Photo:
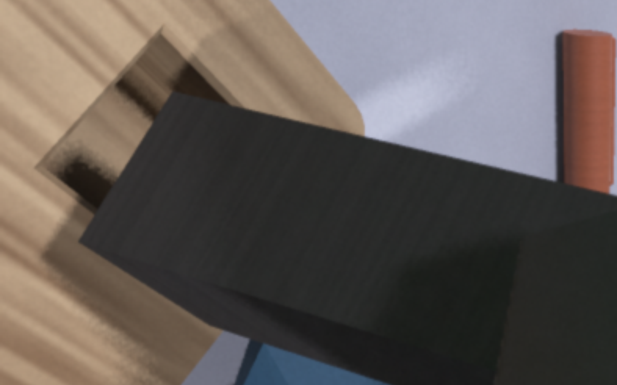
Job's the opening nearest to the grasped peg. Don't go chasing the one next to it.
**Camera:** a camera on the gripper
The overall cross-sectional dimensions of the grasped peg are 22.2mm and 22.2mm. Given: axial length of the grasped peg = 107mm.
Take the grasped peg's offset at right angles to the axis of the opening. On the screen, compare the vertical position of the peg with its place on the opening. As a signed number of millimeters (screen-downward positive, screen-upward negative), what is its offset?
+6.1 mm

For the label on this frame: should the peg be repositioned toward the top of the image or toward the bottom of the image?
Top

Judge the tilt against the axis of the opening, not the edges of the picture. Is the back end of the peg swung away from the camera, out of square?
Yes

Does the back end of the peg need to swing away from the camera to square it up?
No

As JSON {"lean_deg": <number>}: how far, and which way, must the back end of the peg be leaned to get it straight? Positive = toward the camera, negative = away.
{"lean_deg": 8}

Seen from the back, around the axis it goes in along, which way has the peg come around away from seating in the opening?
Counterclockwise

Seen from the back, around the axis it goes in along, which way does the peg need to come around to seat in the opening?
Clockwise

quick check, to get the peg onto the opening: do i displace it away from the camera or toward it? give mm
away from the camera, 2.5 mm
